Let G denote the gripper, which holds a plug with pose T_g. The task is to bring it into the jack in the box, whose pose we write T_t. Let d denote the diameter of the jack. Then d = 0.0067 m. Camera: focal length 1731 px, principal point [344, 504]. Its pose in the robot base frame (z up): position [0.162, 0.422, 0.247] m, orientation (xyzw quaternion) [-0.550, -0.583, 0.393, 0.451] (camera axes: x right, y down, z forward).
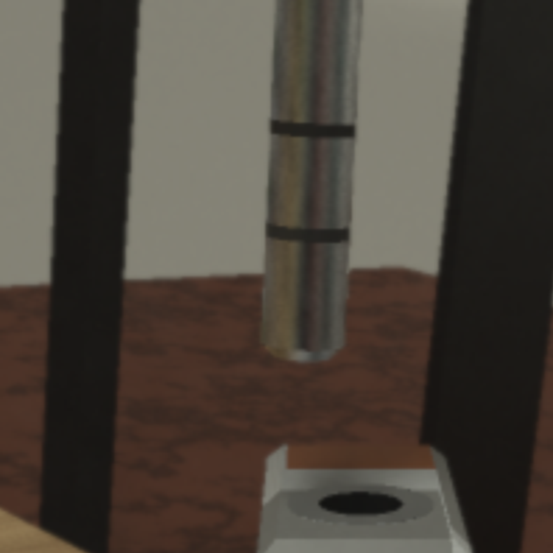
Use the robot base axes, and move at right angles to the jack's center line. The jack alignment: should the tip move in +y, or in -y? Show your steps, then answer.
Move right ≈ 4.5 mm, along [0.01, 1.00, 0.09]
Move away from the camera ≈ -0.1 mm, along [-1.00, 0.01, -0.01]
y: 4.5 × 1.0 + -0.1 × 0.01 = 4.5 mm
Final answer: +y
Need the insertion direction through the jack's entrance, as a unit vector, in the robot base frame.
[0.01, 0.09, -1.00]
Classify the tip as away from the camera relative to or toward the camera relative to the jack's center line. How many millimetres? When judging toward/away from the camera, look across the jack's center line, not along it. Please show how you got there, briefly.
Tip at [302, 355], jack at [360, 504]
Gap along the axis ≈ 11.7 mm
Pushed straight in, it lands at [302, 503]
Its miss has a component of 0.2 px away from the camera
Scale that way ≈ 3.55 px/mm
Offset = 0.2 / 3.55 = 0.1 mm
Final answer: 0.1 mm away
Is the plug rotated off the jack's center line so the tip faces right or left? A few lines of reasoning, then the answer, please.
Tip at [302, 355]
20 mm back along its center line: [315, 86]
If it were straight, that would be at [301, 85]
The difference has a component of 13.5 px right
At about 13.7 px/mm, that's 13.5 / 13.7 = 1.0 mm
Its back end leans asin(1.0 / 20) = 3° that way, so its tip points left
Final answer: left
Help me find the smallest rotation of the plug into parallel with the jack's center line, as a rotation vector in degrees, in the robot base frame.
[3, 0, 0]
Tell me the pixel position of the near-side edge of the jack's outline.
[361, 516]
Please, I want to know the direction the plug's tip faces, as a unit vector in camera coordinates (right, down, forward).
[-0.05, 0.96, 0.27]
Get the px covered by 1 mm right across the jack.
12.8
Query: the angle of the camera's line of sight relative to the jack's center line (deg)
74
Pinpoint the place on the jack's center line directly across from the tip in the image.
[361, 356]
